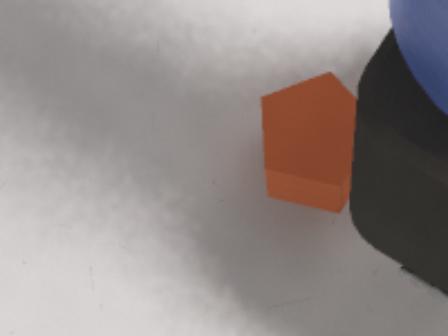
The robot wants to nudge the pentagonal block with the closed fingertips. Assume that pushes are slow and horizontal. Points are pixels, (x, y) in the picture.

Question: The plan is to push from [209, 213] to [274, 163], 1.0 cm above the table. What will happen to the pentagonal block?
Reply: It slides along with almost no turn.
